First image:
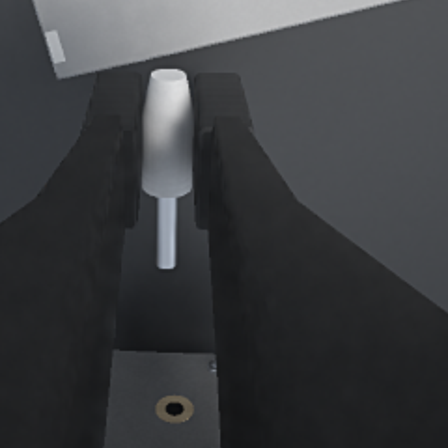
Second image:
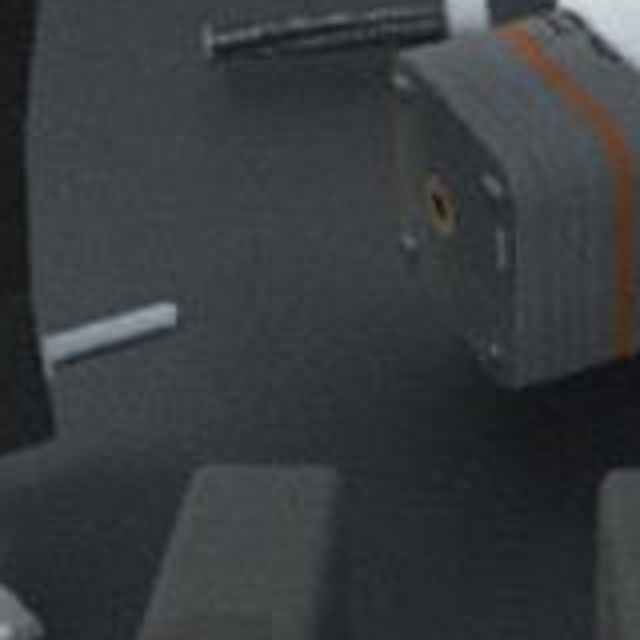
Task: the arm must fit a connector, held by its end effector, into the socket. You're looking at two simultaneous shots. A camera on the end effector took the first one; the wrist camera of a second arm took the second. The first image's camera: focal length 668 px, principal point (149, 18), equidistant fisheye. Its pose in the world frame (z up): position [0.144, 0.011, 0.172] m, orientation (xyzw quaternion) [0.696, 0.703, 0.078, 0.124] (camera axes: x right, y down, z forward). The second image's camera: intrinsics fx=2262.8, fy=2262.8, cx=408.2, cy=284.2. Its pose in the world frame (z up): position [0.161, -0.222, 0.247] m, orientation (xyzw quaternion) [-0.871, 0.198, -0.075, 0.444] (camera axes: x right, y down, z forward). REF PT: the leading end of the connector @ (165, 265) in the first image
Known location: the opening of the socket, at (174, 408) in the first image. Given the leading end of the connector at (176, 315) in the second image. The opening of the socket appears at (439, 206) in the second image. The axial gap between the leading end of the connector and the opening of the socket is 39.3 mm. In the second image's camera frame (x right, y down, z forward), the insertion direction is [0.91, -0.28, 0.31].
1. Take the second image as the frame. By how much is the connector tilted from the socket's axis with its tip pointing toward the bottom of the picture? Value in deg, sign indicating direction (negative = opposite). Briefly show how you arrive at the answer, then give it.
Tip at (176, 315)
10 mm back along its center line: (103, 337)
If it were straight, that would be at (103, 337)
The difference has a component of 0.0 px toward the top of the picture
At about 7.75 px/mm, that's 0.0 / 7.75 = 0.0 mm
Its tail end leans asin(0.0 / 10) = 0° that way
Answer: 0

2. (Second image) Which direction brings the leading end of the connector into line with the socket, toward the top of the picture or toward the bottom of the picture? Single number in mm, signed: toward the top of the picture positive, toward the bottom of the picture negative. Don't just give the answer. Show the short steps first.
Tip at (176, 315), socket at (439, 206)
Gap along the axis ≈ 39.3 mm
Pushed straight in, it lands at (448, 233)
Its miss has a component of 28.8 px toward the bottom of the picture
Scale that way ≈ 7.37 px/mm
Offset = 28.8 / 7.37 = 3.9 mm
Answer: 3.9

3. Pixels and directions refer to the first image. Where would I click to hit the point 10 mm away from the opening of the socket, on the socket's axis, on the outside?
(175, 379)

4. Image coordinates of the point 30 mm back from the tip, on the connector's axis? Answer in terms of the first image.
(167, 124)

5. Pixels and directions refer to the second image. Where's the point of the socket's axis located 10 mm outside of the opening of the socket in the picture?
(372, 226)

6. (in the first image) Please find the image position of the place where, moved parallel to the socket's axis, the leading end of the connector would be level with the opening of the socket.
(163, 398)
